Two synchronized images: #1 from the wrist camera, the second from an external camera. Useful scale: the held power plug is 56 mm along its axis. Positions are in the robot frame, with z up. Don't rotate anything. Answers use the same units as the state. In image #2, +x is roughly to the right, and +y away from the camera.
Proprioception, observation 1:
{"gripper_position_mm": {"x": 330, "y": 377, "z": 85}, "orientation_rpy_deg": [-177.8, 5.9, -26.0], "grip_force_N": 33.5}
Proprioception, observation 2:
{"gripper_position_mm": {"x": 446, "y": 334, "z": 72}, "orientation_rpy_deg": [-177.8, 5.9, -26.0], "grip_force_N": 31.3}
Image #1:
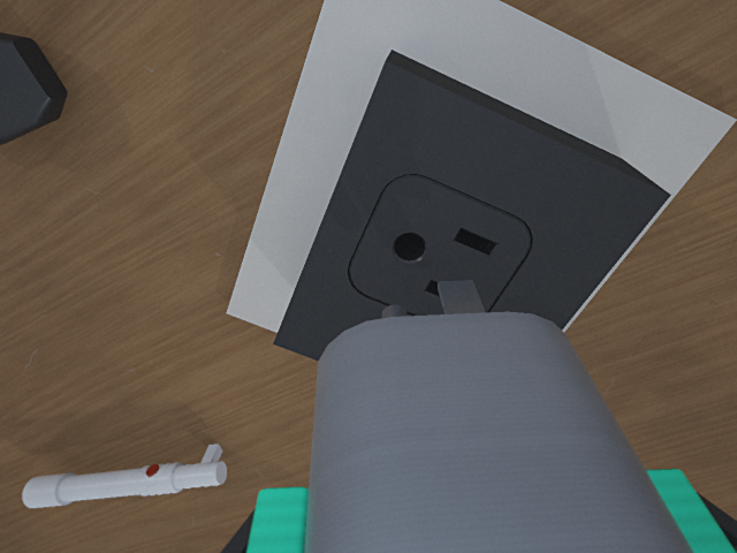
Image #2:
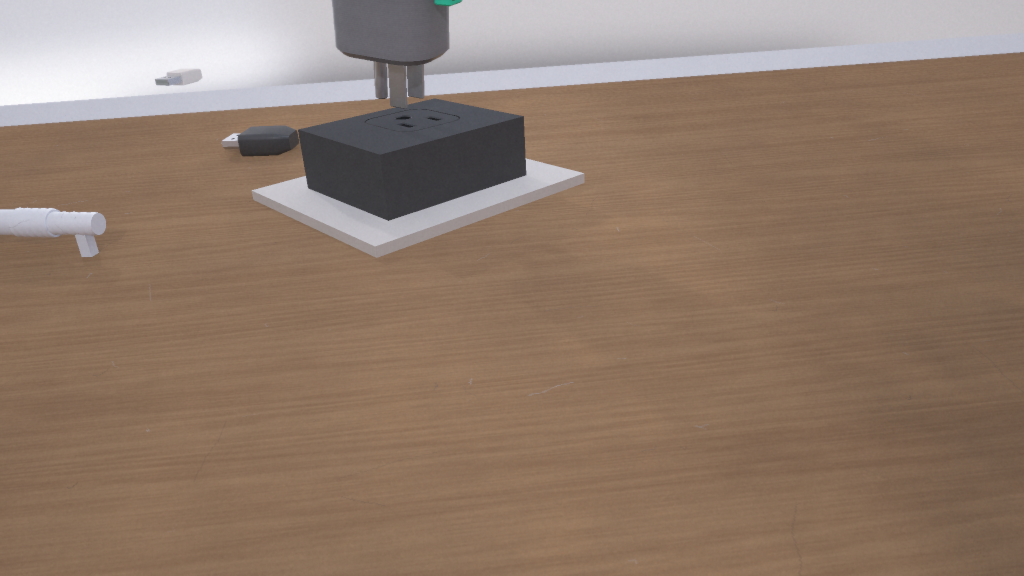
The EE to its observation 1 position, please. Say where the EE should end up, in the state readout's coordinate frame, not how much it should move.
{"x": 330, "y": 377, "z": 85}
